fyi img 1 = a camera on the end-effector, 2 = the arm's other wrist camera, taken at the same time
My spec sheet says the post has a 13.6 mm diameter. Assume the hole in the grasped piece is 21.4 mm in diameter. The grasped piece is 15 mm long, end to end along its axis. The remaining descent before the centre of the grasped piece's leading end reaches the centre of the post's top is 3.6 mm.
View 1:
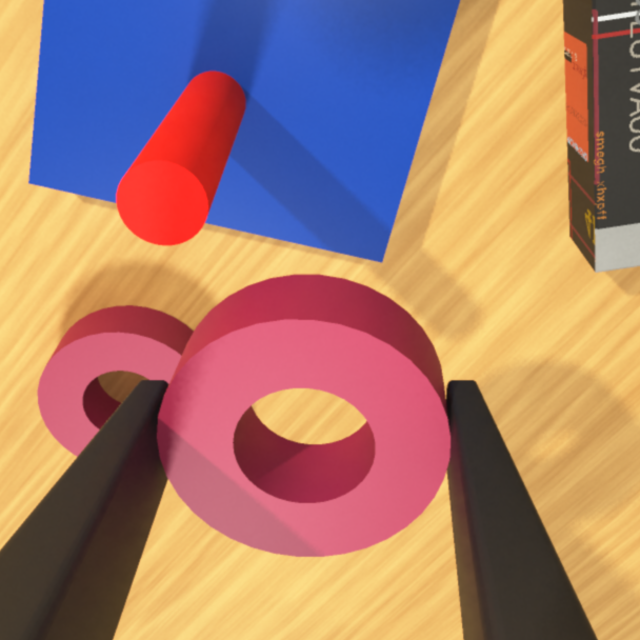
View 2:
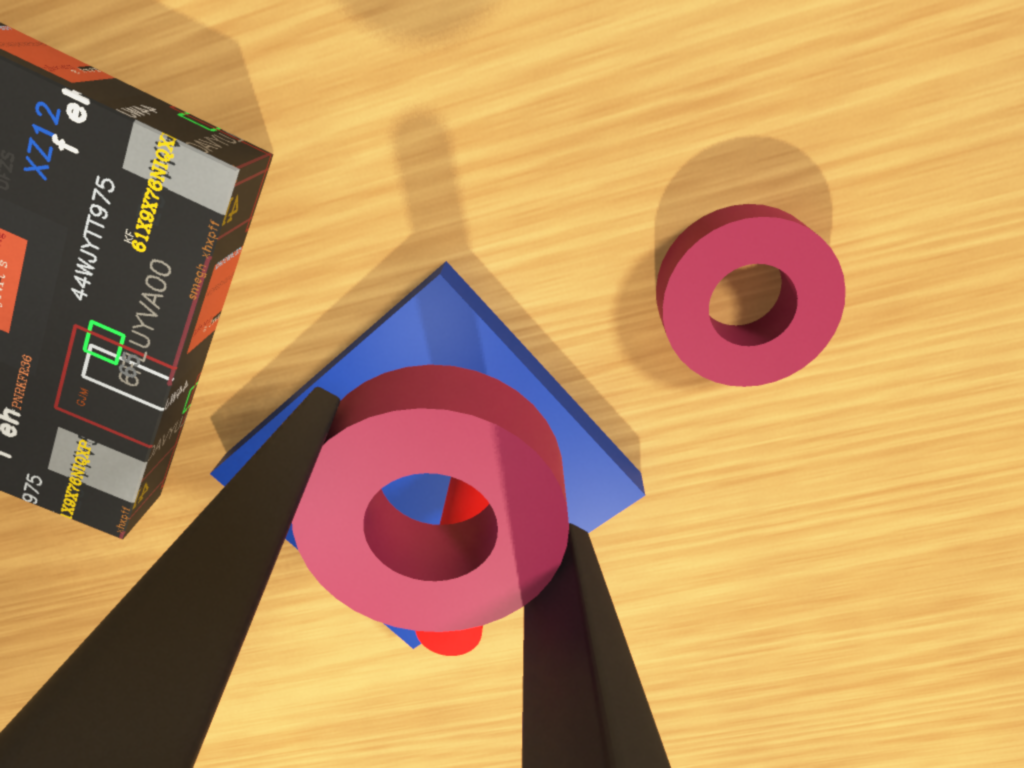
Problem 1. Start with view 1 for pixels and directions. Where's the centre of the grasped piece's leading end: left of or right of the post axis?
Right
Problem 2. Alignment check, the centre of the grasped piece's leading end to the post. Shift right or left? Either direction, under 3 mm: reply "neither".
Left
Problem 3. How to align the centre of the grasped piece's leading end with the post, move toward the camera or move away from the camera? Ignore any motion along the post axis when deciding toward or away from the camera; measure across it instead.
Toward
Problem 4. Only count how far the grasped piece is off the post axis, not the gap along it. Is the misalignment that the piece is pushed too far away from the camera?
Yes
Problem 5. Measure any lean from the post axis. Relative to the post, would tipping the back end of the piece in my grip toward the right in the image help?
Yes
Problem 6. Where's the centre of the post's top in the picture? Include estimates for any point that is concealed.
(162, 204)
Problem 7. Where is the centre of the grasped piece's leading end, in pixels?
(312, 392)
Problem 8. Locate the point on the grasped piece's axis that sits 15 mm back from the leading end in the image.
(304, 447)
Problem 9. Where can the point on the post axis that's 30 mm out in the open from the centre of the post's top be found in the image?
(116, 292)
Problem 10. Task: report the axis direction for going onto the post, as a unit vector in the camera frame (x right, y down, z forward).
[-0.07, -0.45, 0.89]
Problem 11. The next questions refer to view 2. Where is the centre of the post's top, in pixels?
(448, 630)
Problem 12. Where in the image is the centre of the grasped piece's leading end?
(438, 475)
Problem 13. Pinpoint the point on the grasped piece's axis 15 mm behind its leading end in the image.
(430, 529)
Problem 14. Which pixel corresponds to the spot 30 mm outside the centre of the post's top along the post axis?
(425, 759)
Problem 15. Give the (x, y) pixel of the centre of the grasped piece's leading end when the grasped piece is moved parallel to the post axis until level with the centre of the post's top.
(441, 465)
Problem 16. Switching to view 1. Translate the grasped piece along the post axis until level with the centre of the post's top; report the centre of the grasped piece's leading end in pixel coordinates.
(312, 380)
